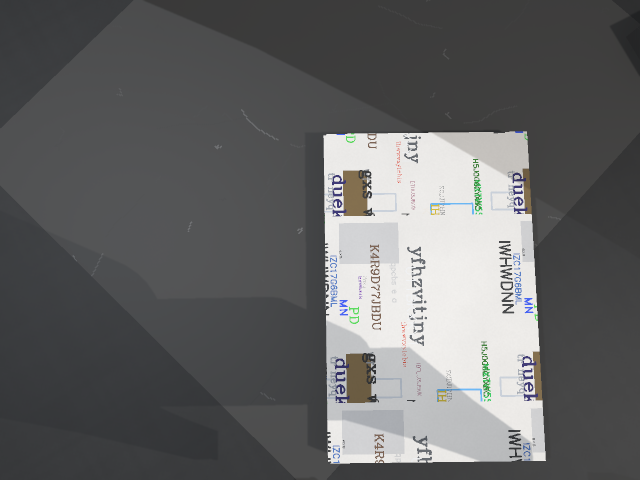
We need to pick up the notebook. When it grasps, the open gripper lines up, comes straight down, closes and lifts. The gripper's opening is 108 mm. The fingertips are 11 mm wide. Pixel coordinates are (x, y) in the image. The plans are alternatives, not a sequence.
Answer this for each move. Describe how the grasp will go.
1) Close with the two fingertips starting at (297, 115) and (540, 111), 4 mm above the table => The fingers miss it, and close on air.
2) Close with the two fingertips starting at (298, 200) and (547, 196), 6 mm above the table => It's held firmly, and lifts cleanly.
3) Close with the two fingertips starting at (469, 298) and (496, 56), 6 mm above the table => A finger hits the notebook on the way in.
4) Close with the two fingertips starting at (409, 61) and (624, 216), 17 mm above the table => The fingers miss it, and close on air.
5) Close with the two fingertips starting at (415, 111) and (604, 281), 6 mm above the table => It slips out as the fingers close.
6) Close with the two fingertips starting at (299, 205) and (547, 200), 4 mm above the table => It's held firmly, and lifts cleanly.
